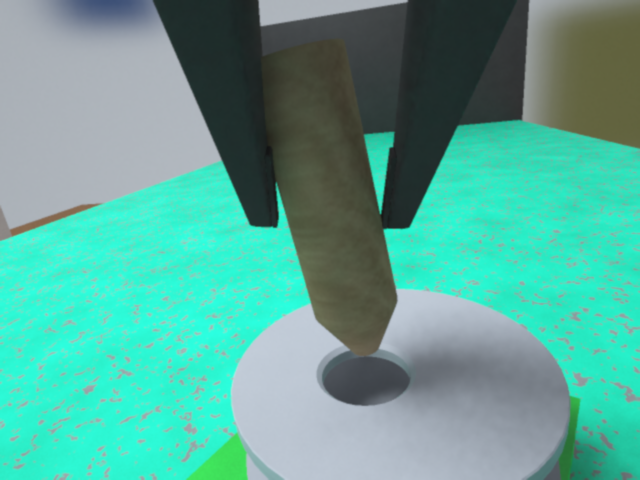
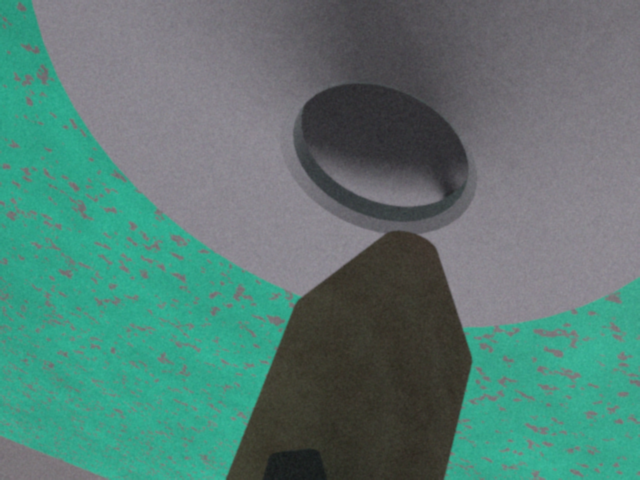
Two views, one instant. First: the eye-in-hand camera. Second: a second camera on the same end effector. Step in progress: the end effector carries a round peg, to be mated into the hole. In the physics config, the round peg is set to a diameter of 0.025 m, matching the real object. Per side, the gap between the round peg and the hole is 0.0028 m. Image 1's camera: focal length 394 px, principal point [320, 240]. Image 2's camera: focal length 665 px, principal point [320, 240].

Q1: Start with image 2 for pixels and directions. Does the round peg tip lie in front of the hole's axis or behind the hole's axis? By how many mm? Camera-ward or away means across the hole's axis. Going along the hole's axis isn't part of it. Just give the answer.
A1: 4.0 mm in front
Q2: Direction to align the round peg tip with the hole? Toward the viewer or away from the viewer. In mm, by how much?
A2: 4.0 mm away
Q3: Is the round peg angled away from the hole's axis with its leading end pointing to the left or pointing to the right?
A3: left
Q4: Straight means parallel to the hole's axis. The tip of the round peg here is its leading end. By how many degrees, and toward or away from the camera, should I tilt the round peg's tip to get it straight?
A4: 8 degrees, away from the camera.
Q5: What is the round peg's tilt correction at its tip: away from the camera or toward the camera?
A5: The tip needs 8° away from the camera.
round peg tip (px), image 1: [365, 347]
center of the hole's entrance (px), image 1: [365, 369]
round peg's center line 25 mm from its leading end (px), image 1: [347, 274]
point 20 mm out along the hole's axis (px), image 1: [361, 319]
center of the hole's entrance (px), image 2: [374, 165]
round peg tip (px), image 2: [409, 247]
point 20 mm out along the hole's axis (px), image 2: [334, 256]
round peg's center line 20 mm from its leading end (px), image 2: [369, 372]
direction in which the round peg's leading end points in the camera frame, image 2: [0.33, -0.82, 0.47]
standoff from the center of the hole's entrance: 16.4 mm
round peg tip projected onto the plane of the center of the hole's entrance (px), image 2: [436, 171]
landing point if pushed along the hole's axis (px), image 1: [369, 390]
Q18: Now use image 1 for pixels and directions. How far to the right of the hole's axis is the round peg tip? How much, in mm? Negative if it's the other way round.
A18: 0.8
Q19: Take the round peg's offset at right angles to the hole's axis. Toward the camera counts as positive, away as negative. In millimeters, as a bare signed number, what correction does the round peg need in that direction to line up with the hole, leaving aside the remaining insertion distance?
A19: -10.5
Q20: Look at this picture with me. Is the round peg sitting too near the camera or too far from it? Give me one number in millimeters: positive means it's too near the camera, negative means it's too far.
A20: +10.5 mm
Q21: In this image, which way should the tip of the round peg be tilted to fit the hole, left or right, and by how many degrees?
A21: Left, 8 degrees
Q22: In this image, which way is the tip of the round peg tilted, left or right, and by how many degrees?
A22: Right, 8 degrees
